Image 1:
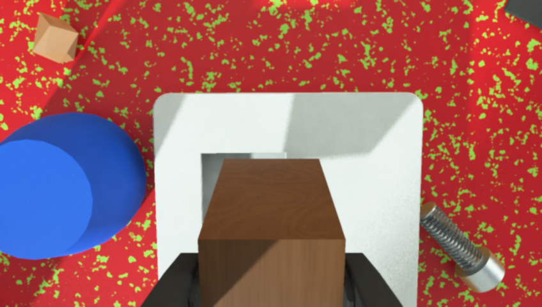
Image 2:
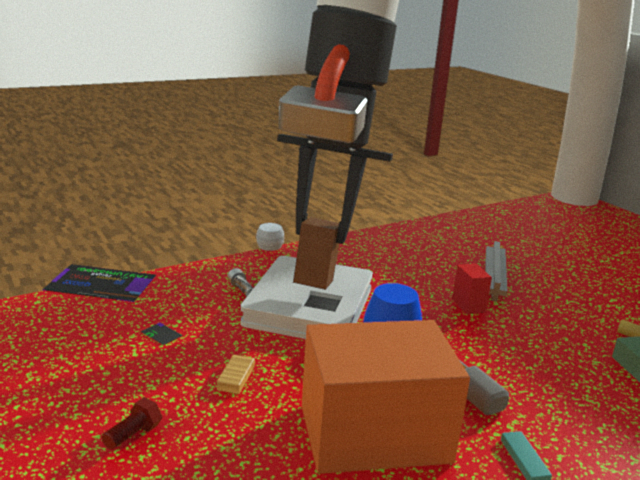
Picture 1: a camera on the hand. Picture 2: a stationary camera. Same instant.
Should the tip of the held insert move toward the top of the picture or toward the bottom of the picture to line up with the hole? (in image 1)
Down

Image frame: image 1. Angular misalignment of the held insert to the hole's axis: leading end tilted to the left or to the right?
Right

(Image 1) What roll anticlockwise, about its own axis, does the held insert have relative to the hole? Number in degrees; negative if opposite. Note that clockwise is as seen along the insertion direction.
0

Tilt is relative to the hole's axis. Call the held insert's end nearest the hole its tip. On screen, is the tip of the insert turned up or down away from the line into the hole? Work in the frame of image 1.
up

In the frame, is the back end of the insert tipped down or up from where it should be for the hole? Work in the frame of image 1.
down

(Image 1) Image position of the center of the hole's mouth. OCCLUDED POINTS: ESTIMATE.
(243,195)

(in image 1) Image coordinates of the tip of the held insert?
(271,202)

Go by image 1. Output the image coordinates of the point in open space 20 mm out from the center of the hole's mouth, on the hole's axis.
(243,208)

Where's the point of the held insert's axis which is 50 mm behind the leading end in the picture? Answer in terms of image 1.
(271,298)

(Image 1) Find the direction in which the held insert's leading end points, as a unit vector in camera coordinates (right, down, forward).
[0.00, -0.29, 0.96]

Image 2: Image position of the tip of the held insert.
(313,281)

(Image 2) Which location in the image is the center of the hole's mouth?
(322,300)

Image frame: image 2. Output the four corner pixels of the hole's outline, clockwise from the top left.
(310,290), (343,296), (335,312), (301,305)

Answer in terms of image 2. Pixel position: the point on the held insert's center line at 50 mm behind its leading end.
(322,225)

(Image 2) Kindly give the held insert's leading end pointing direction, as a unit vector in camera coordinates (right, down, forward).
[-0.15, 0.96, 0.24]

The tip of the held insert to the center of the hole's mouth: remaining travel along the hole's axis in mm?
17.1 mm

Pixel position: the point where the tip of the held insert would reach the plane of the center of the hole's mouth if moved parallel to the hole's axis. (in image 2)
(312,299)

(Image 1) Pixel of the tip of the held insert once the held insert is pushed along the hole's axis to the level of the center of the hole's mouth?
(269,191)

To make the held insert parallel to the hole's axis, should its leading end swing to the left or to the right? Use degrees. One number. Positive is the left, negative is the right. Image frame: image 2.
-5

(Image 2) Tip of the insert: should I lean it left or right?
Right.

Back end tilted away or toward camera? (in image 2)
away

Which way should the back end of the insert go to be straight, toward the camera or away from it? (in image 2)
Toward the camera, by 10°.

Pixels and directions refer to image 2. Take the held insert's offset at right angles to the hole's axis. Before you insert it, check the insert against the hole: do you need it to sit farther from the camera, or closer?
Closer

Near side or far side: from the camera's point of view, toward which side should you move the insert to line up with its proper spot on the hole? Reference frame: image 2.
Near side
